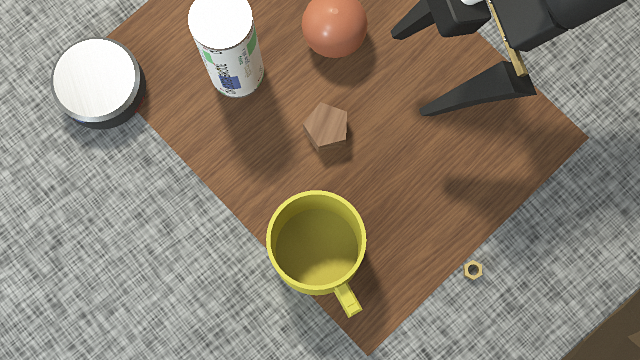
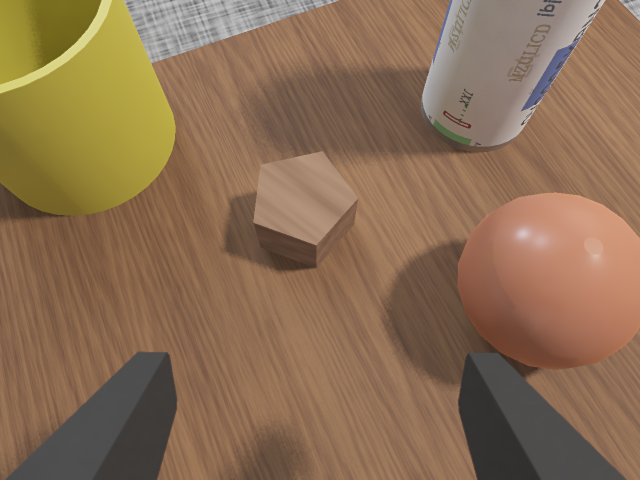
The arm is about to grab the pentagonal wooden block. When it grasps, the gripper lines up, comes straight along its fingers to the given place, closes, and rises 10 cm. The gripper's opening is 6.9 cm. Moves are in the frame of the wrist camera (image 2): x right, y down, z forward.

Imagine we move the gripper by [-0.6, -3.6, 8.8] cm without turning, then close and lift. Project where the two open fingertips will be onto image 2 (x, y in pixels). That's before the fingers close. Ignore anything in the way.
[223, 232] and [387, 232]

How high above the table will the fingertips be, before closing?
1.3 cm

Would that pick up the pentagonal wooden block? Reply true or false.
true

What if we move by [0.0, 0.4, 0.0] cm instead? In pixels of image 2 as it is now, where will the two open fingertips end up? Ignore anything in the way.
[173, 394] and [461, 395]

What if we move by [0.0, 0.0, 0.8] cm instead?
[184, 368] and [454, 369]

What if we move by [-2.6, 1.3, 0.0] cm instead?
[64, 433] and [352, 434]

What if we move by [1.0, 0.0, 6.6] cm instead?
[253, 327] and [436, 327]

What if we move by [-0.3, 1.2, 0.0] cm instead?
[159, 429] and [447, 430]
